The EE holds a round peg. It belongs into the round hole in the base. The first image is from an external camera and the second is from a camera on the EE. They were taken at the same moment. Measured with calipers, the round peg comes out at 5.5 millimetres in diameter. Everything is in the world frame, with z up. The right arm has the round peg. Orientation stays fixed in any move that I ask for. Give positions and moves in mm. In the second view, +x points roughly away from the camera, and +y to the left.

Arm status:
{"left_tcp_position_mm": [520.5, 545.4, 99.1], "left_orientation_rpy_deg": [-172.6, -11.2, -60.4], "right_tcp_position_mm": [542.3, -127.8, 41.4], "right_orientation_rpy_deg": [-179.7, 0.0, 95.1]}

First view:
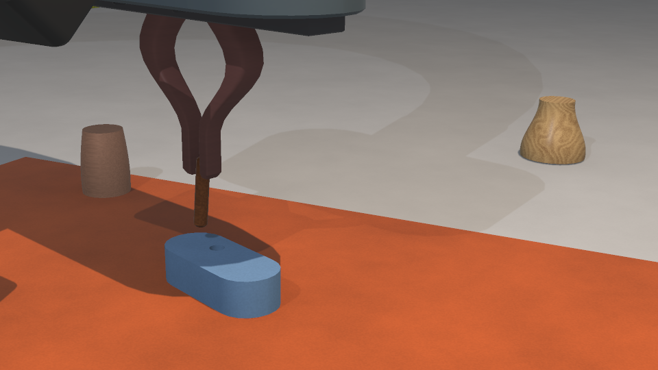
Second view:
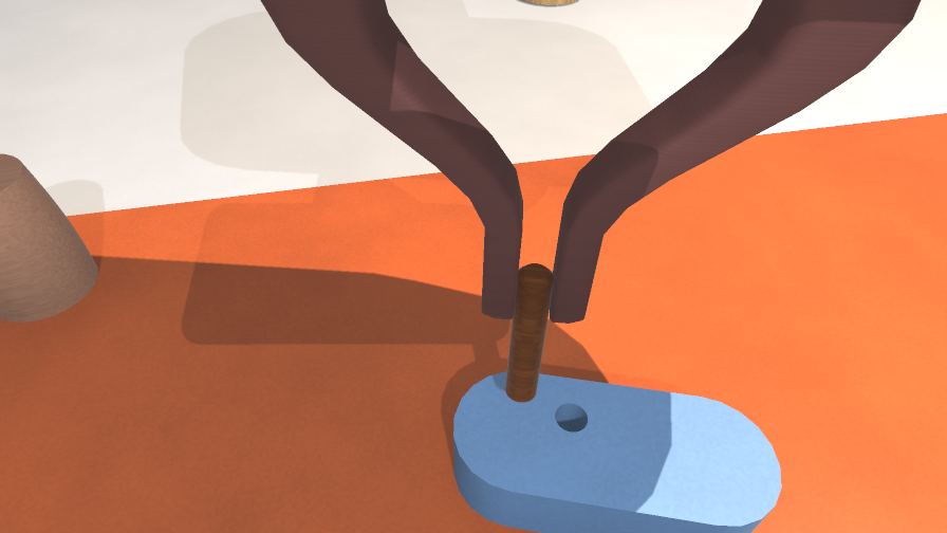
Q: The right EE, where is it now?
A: [542.3, -127.8, 41.4]
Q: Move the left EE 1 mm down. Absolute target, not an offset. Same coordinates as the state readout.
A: [520.5, 545.4, 98.1]
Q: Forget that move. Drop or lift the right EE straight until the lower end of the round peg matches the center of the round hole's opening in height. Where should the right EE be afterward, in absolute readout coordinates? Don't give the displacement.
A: [542.3, -127.8, 35.0]
